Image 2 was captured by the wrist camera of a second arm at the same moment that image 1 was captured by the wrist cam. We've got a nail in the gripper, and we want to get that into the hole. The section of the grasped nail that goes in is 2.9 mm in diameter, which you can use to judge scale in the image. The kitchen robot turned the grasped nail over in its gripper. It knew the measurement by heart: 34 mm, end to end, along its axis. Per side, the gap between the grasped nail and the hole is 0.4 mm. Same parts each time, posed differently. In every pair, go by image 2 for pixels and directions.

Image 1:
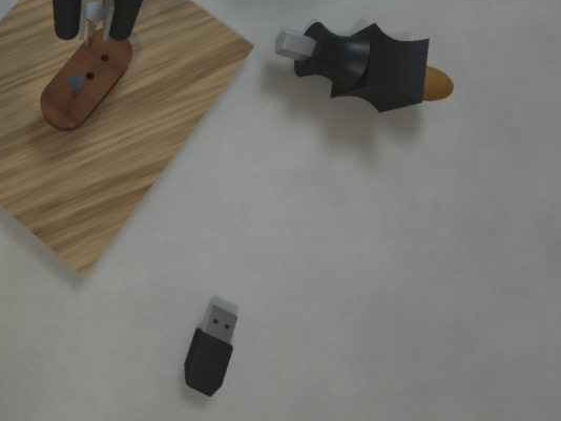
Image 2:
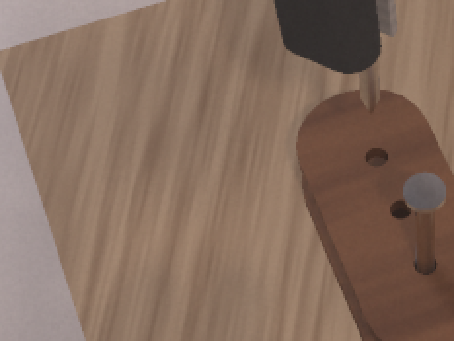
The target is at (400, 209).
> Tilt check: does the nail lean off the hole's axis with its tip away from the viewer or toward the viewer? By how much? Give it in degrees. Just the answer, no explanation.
0°

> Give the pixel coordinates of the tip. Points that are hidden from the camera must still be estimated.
(371, 112)

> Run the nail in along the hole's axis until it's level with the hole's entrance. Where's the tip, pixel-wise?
(377, 209)

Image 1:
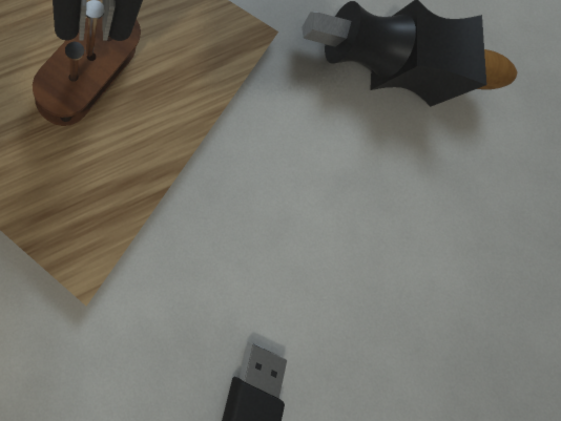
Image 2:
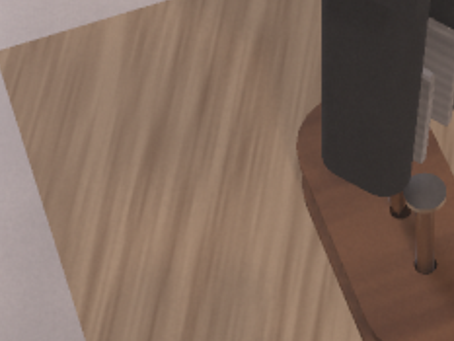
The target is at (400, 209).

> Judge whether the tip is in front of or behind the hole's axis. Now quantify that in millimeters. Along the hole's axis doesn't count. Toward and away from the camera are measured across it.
In front, 1.0 mm

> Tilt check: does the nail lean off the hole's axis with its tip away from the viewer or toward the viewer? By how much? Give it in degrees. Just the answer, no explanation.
0°

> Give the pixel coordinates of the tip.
(398, 214)

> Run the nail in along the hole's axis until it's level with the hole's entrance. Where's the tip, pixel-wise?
(398, 214)

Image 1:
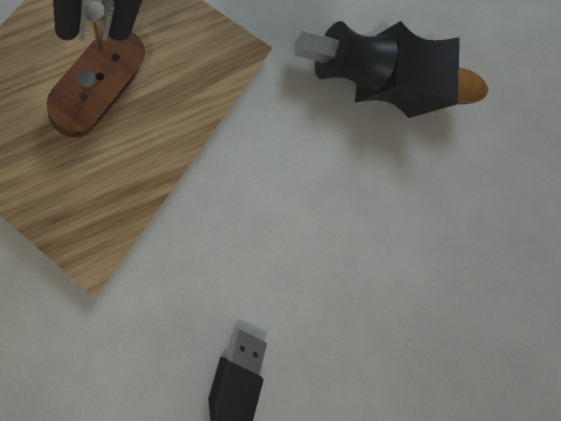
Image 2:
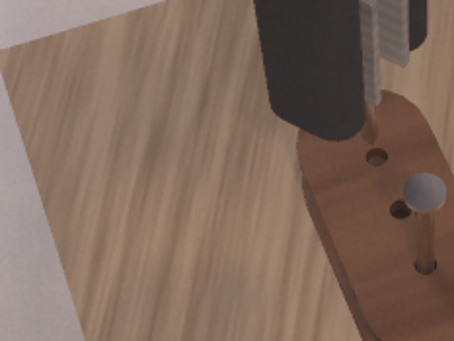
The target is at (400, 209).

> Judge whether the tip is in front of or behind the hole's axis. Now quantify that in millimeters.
Behind, 1.8 mm

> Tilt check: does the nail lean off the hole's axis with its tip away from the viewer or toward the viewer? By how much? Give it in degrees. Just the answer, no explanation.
Away, 7°

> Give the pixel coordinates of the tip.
(372, 144)

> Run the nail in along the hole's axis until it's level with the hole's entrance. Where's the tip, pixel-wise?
(376, 201)

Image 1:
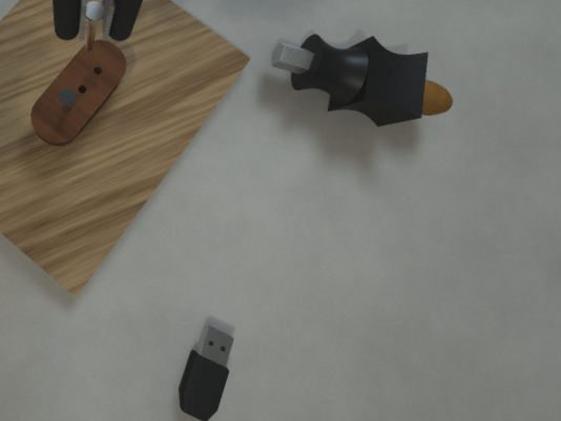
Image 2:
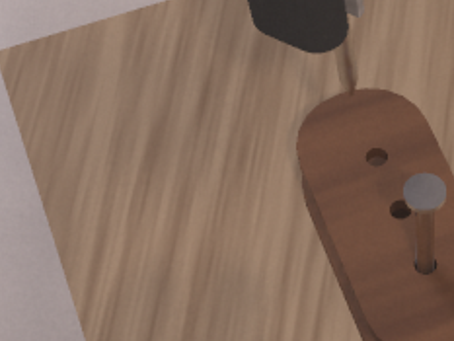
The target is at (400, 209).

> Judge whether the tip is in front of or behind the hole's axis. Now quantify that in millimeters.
Behind, 6.1 mm

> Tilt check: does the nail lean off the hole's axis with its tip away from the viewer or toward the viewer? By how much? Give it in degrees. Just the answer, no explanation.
Toward, 1°

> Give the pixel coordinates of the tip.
(351, 95)

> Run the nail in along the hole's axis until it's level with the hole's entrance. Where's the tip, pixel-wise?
(358, 180)

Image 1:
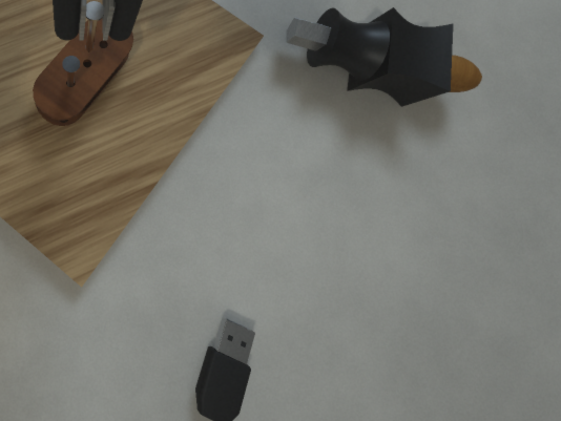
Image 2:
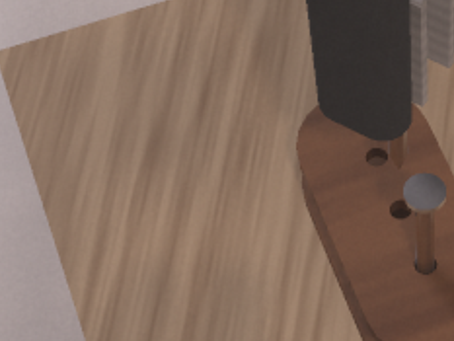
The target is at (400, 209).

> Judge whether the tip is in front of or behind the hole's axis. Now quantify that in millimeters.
0.0 mm

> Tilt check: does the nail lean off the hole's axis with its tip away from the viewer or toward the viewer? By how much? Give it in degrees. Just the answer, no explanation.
0°

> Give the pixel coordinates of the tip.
(399, 168)

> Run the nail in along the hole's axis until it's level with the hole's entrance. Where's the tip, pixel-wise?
(400, 209)
